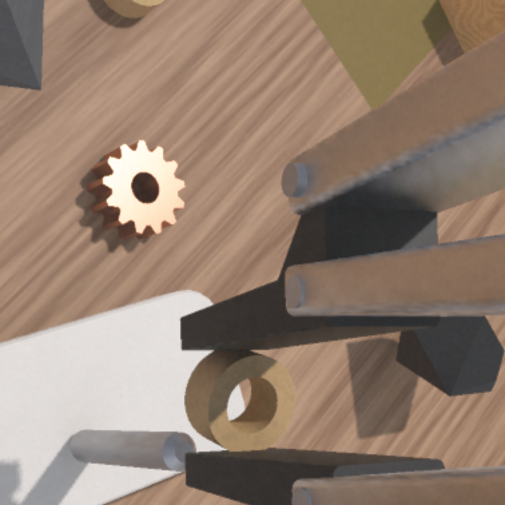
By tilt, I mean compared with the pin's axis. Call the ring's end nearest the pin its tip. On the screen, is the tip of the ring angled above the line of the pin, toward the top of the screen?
Yes

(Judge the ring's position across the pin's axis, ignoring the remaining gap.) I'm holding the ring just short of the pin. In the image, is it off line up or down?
up
